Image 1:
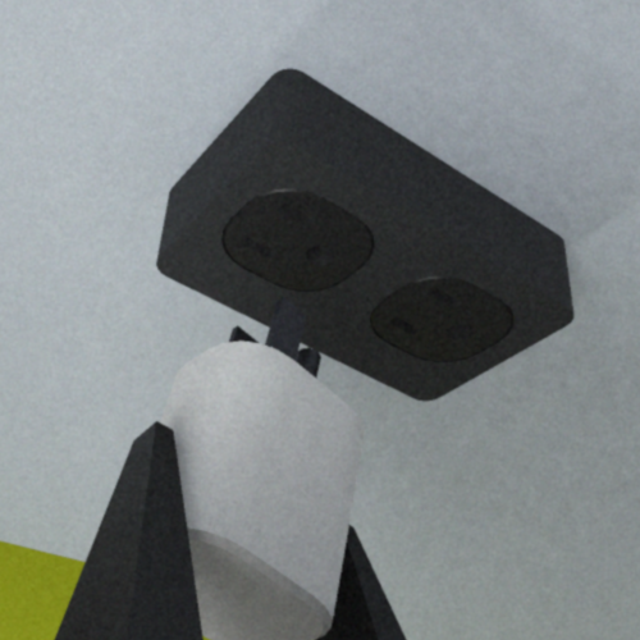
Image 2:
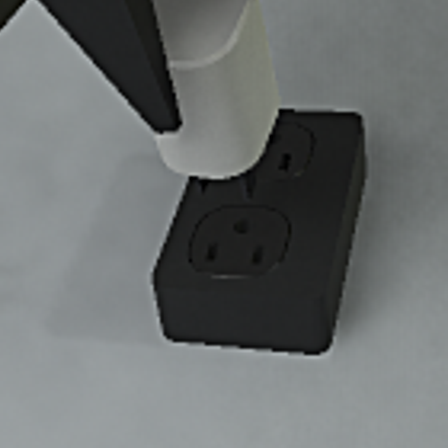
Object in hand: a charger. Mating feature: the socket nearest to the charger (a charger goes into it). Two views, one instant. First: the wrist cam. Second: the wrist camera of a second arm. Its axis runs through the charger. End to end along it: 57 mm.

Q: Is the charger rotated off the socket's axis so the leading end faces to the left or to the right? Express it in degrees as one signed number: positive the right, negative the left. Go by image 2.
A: 5

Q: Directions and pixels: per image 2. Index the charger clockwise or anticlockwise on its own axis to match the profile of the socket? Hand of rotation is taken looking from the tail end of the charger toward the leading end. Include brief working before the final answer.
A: Across its leading end, its midline runs from x=208, y=170 to x=259, y=177
Matched to the socket, that would run from x=207, y=173 to x=259, y=175
So it's rolled about 7° clockwise
Final answer: Anticlockwise

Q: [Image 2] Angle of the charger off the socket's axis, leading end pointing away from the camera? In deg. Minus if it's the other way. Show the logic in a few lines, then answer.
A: If it were straight, the charger would be seen about 51° from end-on
It's seen about 42° from end-on
Its tail end leans 51 - 42 = 9° nearer to the camera, so its leading end points further from the camera
Final answer: 9
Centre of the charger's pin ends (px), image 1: x=288, y=337
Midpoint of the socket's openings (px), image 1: x=297, y=243
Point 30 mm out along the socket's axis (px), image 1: x=288, y=362
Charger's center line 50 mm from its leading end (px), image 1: x=229, y=558
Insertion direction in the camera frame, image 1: [0.11, -0.83, 0.55]
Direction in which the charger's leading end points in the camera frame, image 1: [0.24, -0.74, 0.63]
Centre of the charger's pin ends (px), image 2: x=233, y=174
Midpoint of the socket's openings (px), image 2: x=239, y=240
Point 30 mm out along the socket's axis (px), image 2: x=227, y=154
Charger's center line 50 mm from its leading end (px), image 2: x=197, y=35
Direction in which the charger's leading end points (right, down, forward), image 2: [0.19, 0.69, 0.70]
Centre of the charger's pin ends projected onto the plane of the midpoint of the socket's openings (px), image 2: x=242, y=240
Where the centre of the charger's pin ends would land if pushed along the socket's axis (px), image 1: x=295, y=246
